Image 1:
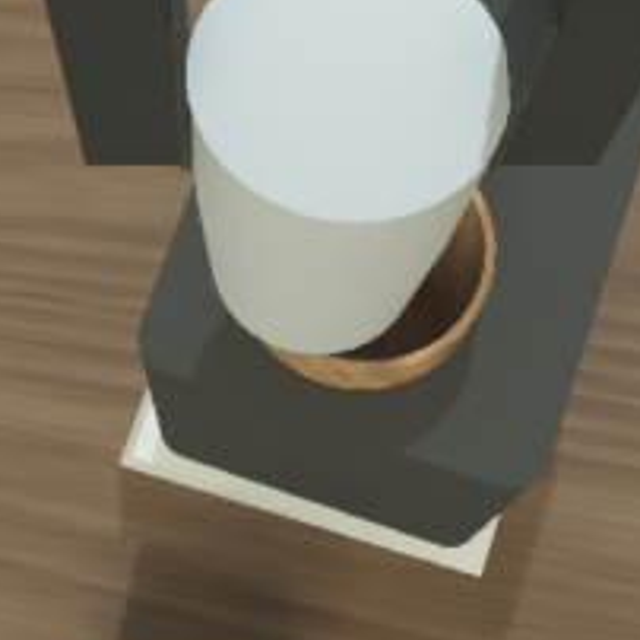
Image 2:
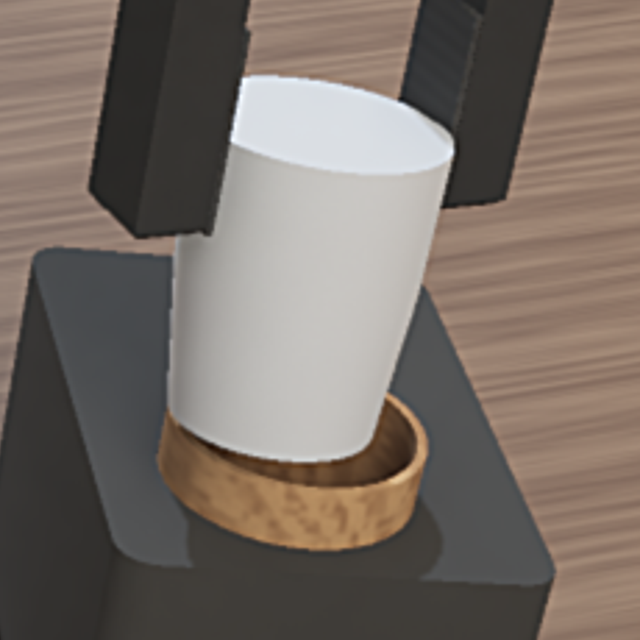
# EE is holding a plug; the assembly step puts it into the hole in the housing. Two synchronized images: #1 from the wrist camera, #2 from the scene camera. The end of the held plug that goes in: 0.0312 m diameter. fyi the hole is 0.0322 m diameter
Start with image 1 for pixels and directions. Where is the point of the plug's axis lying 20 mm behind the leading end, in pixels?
[329, 178]
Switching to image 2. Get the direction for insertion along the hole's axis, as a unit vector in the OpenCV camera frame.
[-0.19, 0.81, 0.55]
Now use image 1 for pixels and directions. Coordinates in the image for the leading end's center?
[314, 259]
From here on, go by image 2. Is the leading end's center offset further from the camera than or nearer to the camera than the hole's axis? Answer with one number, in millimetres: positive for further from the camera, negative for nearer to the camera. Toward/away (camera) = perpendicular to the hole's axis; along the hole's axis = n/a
-7.0
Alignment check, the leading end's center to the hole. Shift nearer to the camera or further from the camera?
Further
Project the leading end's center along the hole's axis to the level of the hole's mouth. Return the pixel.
[264, 442]
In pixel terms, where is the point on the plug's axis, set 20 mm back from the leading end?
[296, 272]
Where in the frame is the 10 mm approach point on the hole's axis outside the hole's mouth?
[313, 356]
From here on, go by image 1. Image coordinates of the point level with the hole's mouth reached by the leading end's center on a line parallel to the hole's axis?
[312, 269]
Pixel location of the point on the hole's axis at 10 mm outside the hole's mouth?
[373, 216]
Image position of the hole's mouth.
[366, 246]
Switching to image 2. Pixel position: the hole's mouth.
[298, 422]
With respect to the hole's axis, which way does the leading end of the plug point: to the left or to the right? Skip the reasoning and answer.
Right
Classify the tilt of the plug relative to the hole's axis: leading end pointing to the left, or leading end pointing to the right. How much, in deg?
Right, 2.0°
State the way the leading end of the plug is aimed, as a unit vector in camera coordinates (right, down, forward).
[-0.17, 0.87, 0.46]
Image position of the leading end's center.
[270, 416]
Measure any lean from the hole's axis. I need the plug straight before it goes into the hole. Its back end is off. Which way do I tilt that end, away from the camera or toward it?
Toward the camera.
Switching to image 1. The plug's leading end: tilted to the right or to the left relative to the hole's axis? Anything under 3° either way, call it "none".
none
